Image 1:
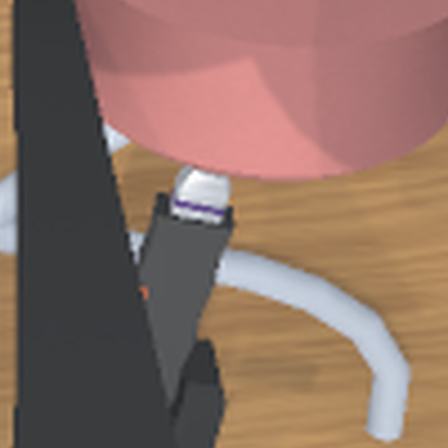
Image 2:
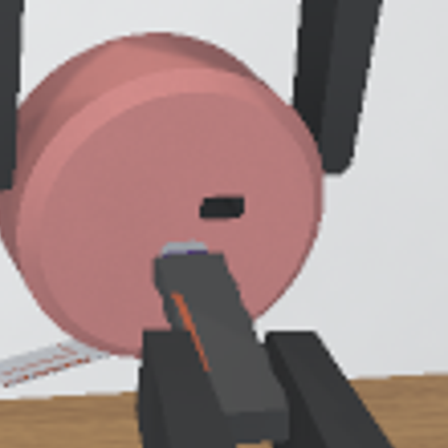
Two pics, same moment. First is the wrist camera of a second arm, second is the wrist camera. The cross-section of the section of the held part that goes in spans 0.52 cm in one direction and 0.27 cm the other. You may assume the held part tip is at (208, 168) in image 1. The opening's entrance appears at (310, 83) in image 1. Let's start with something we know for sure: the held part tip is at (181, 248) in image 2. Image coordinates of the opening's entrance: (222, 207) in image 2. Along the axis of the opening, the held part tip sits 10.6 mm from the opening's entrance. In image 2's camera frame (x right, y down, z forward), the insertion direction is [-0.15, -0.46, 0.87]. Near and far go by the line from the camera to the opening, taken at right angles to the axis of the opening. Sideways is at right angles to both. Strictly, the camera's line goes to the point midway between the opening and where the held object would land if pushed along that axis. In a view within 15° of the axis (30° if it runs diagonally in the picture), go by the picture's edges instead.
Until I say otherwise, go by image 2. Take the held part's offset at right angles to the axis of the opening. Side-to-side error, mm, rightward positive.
-6.7 mm

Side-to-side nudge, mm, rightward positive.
6.7 mm

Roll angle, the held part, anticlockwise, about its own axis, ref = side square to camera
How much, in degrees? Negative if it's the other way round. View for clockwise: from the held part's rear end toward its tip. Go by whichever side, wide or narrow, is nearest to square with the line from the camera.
-19

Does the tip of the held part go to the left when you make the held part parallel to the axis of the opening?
Yes

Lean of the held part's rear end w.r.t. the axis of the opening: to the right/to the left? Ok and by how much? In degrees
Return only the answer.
Left, 7 deg
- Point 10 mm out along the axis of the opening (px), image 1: (297, 166)
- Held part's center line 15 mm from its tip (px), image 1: (171, 282)
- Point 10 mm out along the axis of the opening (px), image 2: (251, 241)
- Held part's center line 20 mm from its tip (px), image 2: (212, 328)
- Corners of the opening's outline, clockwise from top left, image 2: (201, 197), (245, 195), (242, 218), (198, 220)
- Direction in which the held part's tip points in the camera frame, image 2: [0.00, -0.47, 0.88]
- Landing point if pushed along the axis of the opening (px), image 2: (153, 213)
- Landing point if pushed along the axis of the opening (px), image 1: (219, 81)
